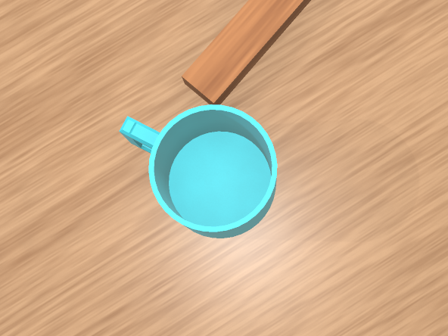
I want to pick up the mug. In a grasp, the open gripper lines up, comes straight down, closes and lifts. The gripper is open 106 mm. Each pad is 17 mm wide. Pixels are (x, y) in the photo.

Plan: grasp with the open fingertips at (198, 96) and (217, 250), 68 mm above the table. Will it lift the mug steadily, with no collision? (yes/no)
yes
